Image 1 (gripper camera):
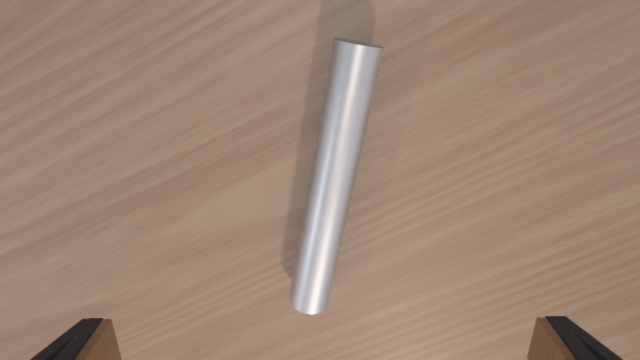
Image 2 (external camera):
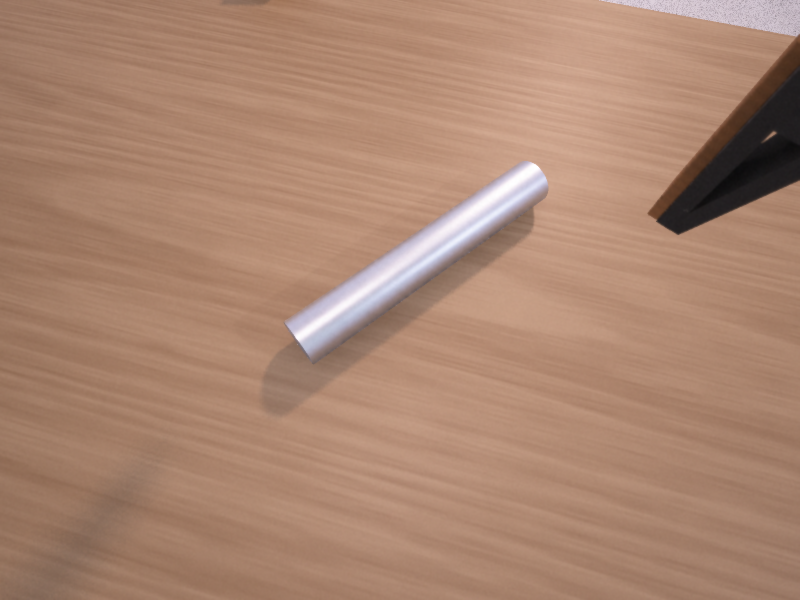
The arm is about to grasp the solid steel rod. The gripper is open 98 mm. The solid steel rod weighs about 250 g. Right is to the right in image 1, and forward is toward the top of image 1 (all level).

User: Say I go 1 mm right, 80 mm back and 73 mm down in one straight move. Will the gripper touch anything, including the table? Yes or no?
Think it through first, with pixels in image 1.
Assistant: Path of the gripper's tip: (323, 338) to (324, 354)
Height above the table: 92 mm to 18 mm
Nothing is in the way.
Answer: No
